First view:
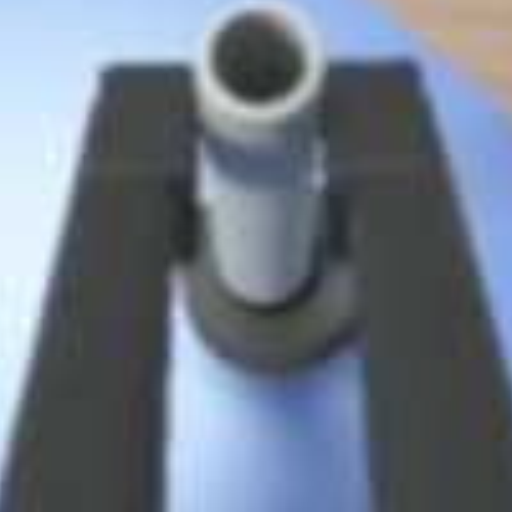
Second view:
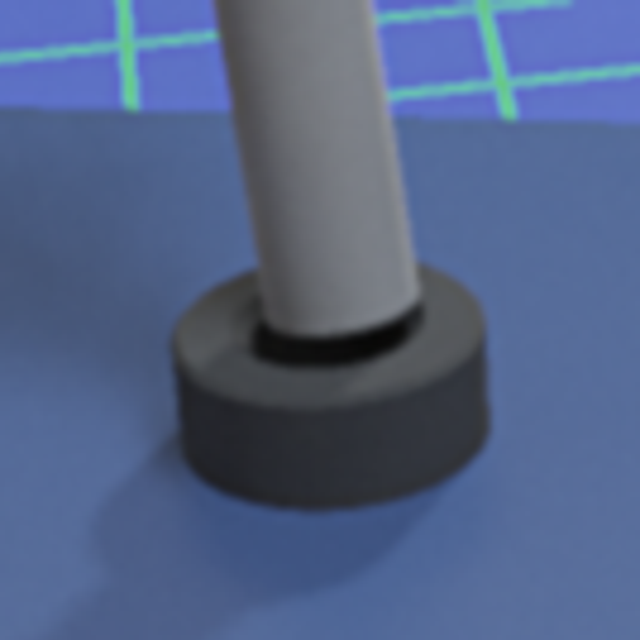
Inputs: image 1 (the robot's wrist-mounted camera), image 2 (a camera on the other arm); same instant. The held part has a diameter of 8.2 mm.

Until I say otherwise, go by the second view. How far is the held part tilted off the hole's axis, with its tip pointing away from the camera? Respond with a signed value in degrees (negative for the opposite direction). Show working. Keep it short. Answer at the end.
Tip at (342,304)
10 mm back along its center line: (311,121)
If it were straight, that would be at (328,128)
The difference has a component of 11.1 px away from the camera
At about 8.35 px/mm, that's 11.1 / 8.35 = 1.3 mm
Its rear end leans asin(1.3 / 10) = 7° that way, so its tip points toward the camera
Final answer: -7
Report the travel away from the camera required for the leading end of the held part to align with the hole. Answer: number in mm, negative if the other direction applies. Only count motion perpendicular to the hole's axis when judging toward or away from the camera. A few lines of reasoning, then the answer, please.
The second view: tip at (342,304), hole at (327,322)
The first view: tip at (263,256), hole at (274,261)
Let g be the gap along the axis, d the offset away from the second view's camera, and s the offset to the right in the second view
s ≈ 0.9 mm
In the second view it looks 0.9 mm out along the axis: 0.89 g + 0.46 d = 0.9
In the first view it looks 0.4 mm out along the axis: 0.35 g - 0.81 d + 0.47 s = 0.4
Solving: g = 0.8 mm, d = 0.4 mm
Final answer: -0.4
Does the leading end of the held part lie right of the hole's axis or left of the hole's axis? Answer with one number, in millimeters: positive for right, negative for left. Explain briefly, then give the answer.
Tip at (342,304), hole at (327,322)
Gap along the axis ≈ 0.8 mm
Pushed straight in, it lands at (343,318)
Its miss has a component of 16.5 px right
Scale that way ≈ 18.68 px/mm
Offset = 16.5 / 18.68 = 0.9 mm
Final answer: 0.9
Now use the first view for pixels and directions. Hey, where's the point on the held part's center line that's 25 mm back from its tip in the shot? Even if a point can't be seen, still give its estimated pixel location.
(262,191)
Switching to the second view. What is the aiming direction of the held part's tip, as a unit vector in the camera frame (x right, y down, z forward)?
[0.17, 0.83, 0.54]
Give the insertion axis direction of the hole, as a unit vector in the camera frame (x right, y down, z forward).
[0.08, 0.76, 0.65]
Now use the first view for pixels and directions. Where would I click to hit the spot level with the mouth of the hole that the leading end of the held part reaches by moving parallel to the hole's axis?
(263,259)
